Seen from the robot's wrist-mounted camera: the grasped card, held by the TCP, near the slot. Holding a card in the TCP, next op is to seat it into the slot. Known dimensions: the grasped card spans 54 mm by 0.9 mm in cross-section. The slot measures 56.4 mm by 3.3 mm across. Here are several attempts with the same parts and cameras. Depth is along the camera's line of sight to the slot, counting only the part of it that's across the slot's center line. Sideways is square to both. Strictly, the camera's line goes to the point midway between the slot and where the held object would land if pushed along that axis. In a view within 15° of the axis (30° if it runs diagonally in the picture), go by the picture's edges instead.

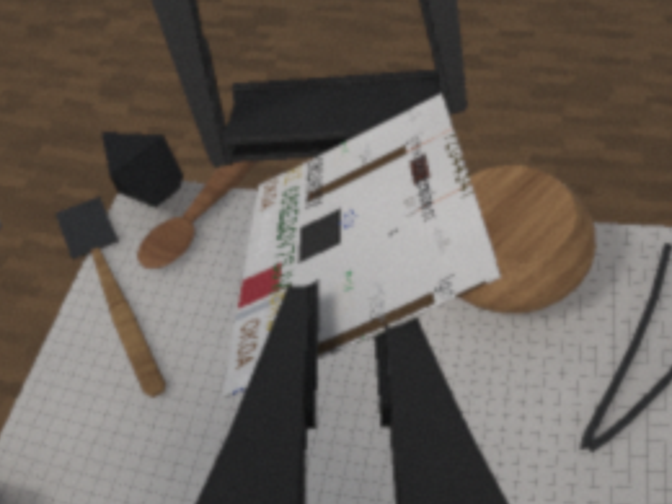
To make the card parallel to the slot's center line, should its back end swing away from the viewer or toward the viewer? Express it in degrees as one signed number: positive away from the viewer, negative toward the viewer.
0
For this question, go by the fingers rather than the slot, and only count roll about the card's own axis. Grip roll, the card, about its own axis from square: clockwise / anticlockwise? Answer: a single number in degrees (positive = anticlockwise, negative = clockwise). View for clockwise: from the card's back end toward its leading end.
28
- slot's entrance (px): [337, 144]
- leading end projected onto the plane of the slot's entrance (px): [348, 138]

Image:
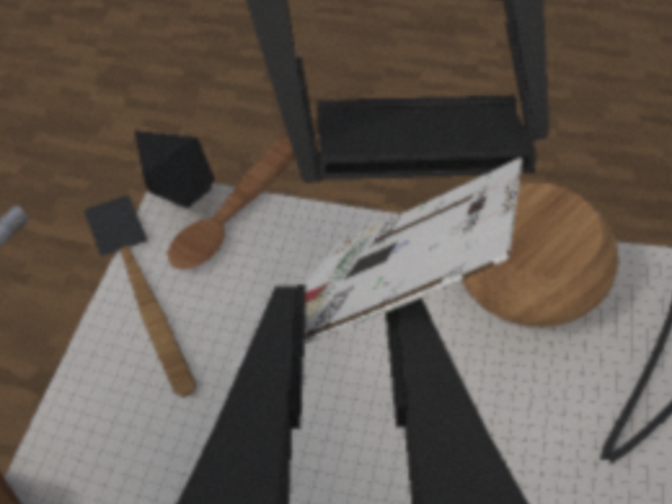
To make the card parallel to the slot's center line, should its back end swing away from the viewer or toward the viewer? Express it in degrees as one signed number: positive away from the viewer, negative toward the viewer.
17
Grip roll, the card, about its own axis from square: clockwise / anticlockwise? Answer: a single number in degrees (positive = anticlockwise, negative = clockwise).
26
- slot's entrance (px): [429, 166]
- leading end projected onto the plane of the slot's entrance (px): [424, 183]

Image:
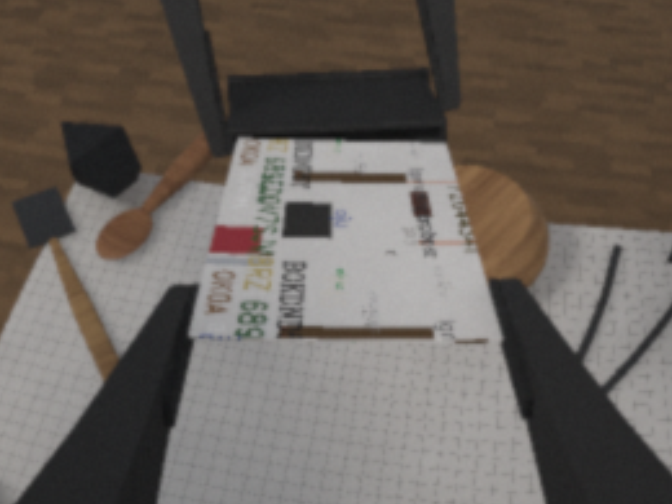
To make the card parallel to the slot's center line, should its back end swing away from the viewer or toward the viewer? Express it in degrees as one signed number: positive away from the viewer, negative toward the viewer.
1
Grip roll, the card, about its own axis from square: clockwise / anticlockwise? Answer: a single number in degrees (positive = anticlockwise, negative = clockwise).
-3
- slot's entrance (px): [338, 137]
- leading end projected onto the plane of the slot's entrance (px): [339, 128]

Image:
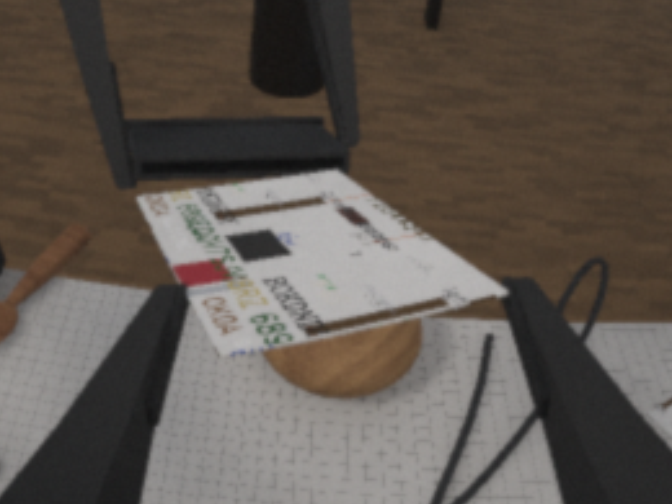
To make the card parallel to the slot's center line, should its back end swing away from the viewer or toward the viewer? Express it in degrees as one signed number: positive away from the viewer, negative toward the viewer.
-4
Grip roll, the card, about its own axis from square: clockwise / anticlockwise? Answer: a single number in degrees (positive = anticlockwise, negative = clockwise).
1
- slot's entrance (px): [244, 166]
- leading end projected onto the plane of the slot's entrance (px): [231, 171]

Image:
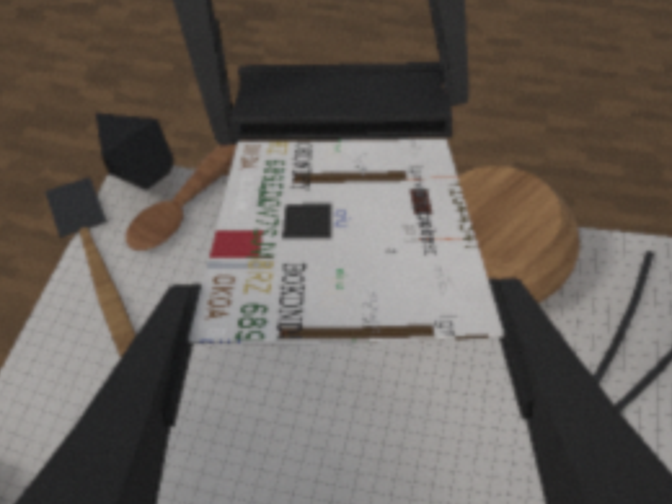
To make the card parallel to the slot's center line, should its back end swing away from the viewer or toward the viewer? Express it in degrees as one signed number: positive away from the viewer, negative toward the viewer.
0
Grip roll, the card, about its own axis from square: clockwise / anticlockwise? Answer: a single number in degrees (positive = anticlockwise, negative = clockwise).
0
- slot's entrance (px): [341, 129]
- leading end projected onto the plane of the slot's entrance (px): [341, 129]

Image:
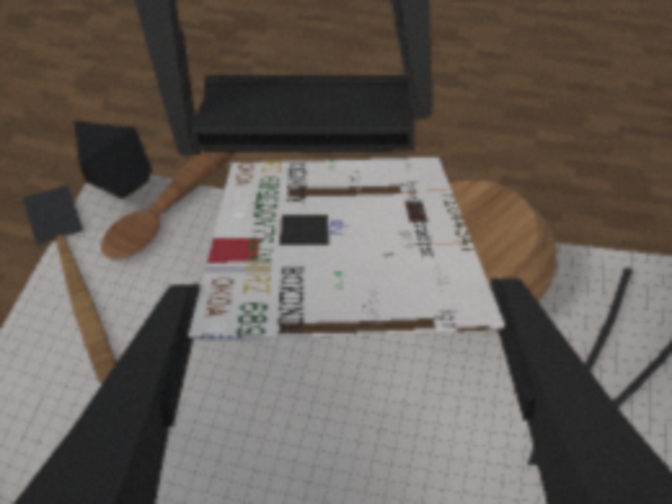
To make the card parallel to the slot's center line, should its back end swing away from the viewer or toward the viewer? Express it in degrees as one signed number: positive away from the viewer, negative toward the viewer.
4
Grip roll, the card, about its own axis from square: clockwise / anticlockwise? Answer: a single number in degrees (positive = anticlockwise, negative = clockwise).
0
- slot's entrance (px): [302, 141]
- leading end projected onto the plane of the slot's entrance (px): [335, 151]

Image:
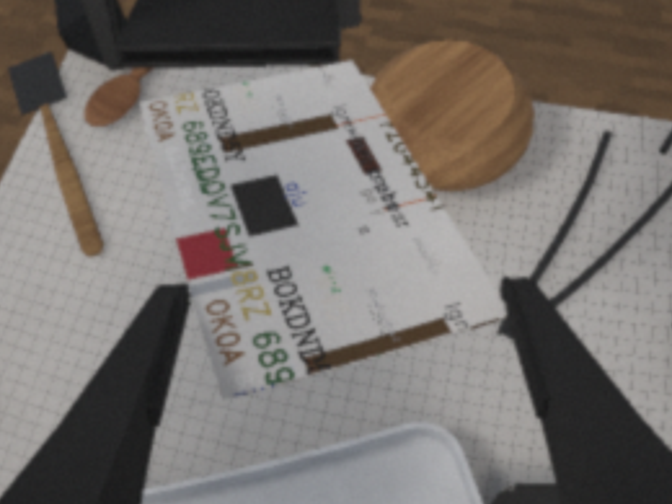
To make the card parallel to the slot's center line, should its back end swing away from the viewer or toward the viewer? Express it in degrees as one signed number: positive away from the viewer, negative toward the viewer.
0
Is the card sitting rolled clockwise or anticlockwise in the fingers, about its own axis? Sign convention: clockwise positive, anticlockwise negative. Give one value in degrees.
1
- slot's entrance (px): [225, 56]
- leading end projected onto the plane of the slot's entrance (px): [254, 50]

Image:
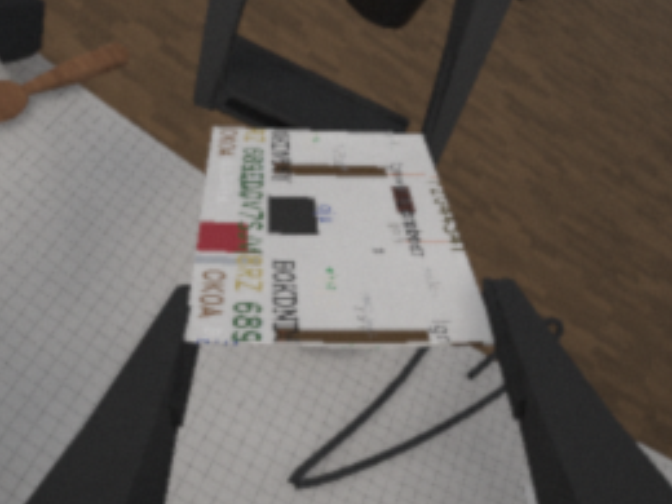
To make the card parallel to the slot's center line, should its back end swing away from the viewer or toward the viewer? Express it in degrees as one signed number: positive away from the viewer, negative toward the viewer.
0
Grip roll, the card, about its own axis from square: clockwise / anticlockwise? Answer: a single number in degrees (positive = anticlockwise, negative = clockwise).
-5
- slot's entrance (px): [320, 146]
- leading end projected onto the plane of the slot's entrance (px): [317, 121]
